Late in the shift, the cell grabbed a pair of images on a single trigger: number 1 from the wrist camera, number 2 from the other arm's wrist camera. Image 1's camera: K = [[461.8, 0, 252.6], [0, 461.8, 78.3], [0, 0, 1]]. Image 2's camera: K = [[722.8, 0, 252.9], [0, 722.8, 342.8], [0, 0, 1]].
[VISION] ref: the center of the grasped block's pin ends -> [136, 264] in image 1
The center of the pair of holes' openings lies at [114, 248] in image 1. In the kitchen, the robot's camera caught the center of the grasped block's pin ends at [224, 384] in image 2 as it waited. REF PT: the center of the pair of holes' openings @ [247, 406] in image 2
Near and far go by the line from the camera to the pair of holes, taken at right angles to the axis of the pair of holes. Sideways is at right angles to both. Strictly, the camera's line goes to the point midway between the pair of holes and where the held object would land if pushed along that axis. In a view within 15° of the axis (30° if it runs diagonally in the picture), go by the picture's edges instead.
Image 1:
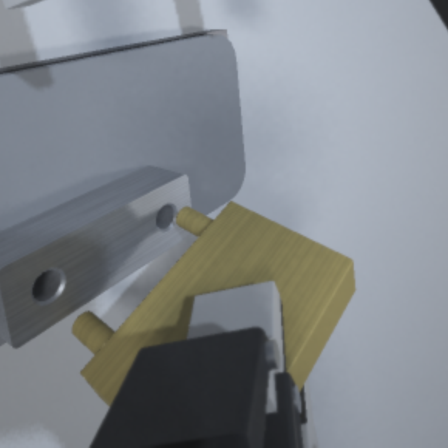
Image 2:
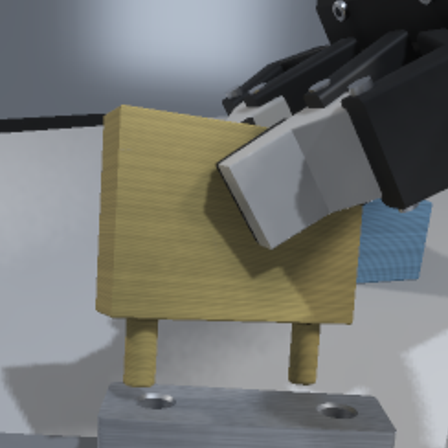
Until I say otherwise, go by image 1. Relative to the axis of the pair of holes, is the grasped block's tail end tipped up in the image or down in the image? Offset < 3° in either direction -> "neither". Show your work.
Leading end at [136, 264]
50 mm back along its center line: [272, 357]
If it were straight, that would be at [272, 329]
The difference has a component of 26.4 px down in the image
At about 4.73 px/mm, that's 26.4 / 4.73 = 5.6 mm
Its tail end leans asin(5.6 / 50) = 6° that way, so its leading end points up in the image
=> Down
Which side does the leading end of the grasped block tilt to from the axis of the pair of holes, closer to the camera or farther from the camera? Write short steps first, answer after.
If it were straight, the grasped block would be seen about 45° from end-on
It's seen about 52° from end-on
Its tail end leans 52 - 45 = 7° farther from the camera, so its leading end points closer to the camera
=> Closer
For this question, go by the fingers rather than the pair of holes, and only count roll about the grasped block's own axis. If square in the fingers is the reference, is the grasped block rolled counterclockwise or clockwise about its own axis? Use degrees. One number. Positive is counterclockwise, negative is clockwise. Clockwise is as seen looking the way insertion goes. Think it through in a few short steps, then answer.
Across its leading end, its midline runs from [71, 332] to [189, 208]
Square in the fingers, that would run from [71, 333] to [189, 208]
So it's rolled about 0°
=> 0
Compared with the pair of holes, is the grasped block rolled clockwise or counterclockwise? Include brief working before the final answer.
Across its leading end, its midline runs from [71, 332] to [189, 208]
Matched to the pair of holes, that would run from [64, 310] to [192, 228]
So it's rolled about 21° counterclockwise
=> Counterclockwise
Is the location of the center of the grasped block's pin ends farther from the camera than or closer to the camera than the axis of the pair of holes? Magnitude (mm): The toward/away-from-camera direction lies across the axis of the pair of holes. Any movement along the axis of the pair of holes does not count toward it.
8.8 mm farther
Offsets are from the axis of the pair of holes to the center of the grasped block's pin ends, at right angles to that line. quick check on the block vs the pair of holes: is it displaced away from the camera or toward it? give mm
away from the camera, 8.8 mm
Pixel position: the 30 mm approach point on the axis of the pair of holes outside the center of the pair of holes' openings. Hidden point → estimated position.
[186, 281]
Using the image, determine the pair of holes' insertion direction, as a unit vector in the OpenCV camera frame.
[-0.79, -0.06, 0.61]
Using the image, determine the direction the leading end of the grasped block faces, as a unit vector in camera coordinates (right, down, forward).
[-0.79, -0.22, 0.57]
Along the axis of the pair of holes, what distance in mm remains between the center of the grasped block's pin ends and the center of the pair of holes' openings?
2.3 mm
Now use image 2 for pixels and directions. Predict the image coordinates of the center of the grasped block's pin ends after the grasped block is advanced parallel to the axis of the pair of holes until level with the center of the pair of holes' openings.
[223, 393]
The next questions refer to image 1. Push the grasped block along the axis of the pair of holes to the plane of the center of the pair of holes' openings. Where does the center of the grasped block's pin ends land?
[131, 261]
